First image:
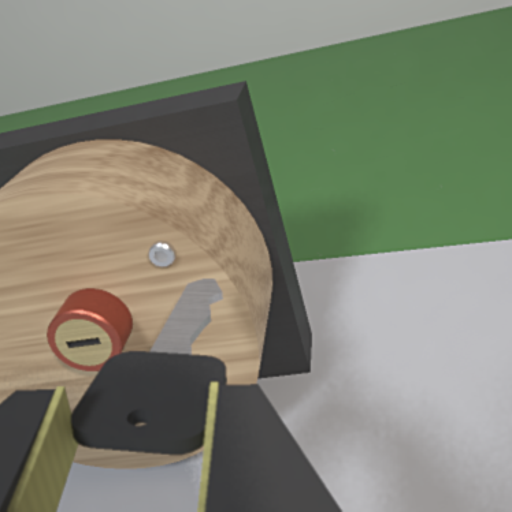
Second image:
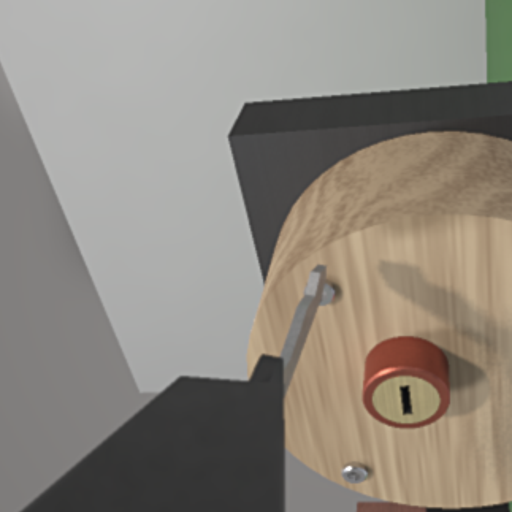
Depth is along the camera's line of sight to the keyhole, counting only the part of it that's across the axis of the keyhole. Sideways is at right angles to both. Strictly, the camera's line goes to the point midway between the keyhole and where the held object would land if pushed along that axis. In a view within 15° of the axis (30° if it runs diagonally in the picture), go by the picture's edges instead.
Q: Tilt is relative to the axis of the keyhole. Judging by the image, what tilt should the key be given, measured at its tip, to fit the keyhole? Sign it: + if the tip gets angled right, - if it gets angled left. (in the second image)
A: -7°
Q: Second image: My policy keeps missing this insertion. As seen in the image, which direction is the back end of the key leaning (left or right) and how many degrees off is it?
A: Left, 7 degrees
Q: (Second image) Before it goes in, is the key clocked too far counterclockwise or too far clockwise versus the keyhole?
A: clockwise
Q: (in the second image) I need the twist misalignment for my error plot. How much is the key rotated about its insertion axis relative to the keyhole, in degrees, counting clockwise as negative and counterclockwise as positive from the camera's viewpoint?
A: -12°
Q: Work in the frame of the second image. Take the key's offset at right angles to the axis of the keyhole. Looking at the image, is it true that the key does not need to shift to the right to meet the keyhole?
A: No
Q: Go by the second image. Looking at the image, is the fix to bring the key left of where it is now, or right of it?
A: The fix is to bring it right.
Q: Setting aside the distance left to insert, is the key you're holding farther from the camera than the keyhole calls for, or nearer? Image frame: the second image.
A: Nearer
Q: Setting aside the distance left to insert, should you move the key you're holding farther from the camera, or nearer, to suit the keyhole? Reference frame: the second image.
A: Farther
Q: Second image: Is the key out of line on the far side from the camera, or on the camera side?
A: On the camera side, 34.9 mm.
